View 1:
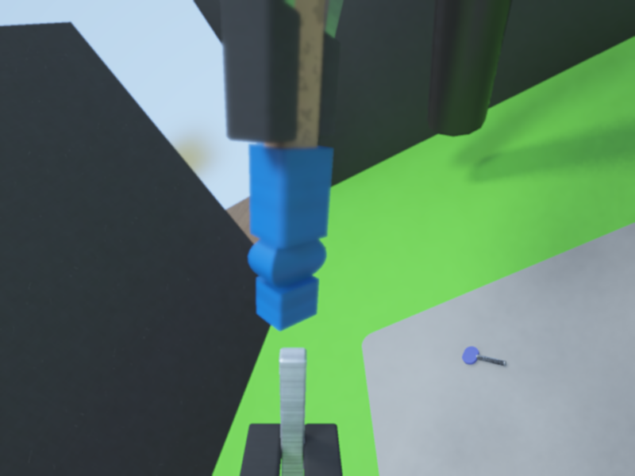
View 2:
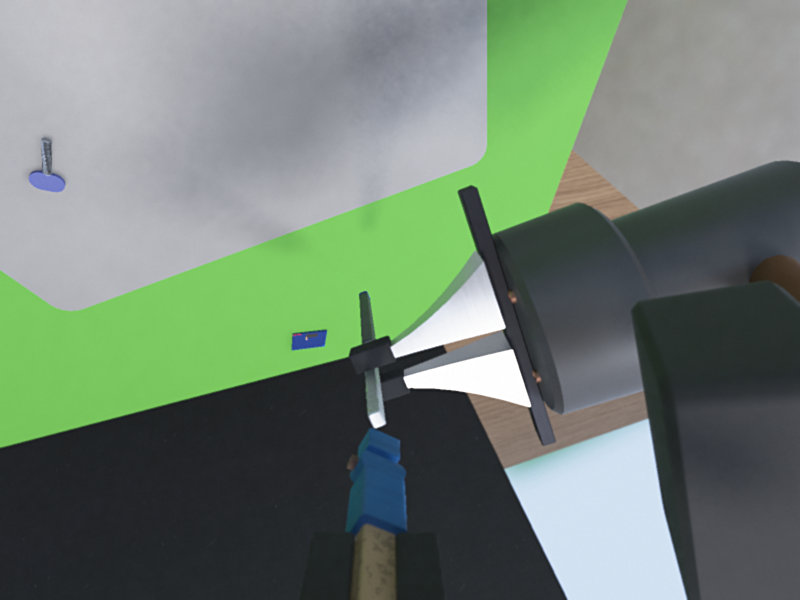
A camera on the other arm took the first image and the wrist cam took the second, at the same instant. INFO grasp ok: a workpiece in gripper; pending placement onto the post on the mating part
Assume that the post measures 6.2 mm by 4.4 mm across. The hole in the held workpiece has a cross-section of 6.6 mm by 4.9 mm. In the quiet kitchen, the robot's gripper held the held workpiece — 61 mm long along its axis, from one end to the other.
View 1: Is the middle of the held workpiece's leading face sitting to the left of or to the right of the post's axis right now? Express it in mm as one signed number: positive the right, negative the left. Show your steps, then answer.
Leading end at [287, 314], post at [293, 353]
Gap along the axis ≈ 10.7 mm
Pushed straight on, it lands at [287, 351]
Its miss has a component of 6.1 px to the left
Scale that way ≈ 4.39 px/mm
Offset = 6.1 / 4.39 = 1.4 mm
So: -1.4
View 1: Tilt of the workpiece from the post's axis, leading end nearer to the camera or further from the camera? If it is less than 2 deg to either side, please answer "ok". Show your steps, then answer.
If it were straight, the workpiece would be seen about 52° from end-on
It's seen about 57° from end-on
Its tail end leans 57 - 52 = 5° further from the camera, so its leading end points nearer to the camera
So: nearer
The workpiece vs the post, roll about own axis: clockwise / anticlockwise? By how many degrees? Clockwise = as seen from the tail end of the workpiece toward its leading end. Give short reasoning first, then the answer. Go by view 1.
Across its leading end, its midline runs from [267, 322] to [305, 306]
Matched to the post, that would run from [262, 313] to [311, 314]
So it's rolled about 41° anticlockwise
So: 41 deg anticlockwise
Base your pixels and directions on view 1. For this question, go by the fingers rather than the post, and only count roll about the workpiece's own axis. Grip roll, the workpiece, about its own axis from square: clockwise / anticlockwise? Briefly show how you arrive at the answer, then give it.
Across its leading end, its midline runs from [267, 322] to [305, 306]
Square in the fingers, that would run from [275, 327] to [296, 302]
So it's rolled about 27° clockwise
So: clockwise
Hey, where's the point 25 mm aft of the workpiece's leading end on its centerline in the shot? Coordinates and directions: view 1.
[289, 199]
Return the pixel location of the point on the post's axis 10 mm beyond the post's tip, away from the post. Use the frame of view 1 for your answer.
[293, 318]
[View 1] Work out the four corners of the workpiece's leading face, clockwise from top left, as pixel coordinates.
[255, 313], [293, 298], [318, 314], [279, 332]
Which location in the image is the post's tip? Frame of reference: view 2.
[376, 420]
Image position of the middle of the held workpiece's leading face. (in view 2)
[378, 443]
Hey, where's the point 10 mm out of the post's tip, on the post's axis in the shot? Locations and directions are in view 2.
[378, 438]
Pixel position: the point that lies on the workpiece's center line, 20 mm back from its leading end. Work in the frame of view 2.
[377, 491]
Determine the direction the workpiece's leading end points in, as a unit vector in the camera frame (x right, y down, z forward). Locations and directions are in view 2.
[-0.01, -0.32, 0.95]
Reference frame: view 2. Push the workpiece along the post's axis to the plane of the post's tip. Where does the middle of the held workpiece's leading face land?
[376, 423]
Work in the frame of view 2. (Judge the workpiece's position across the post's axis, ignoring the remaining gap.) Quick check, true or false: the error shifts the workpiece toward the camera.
False
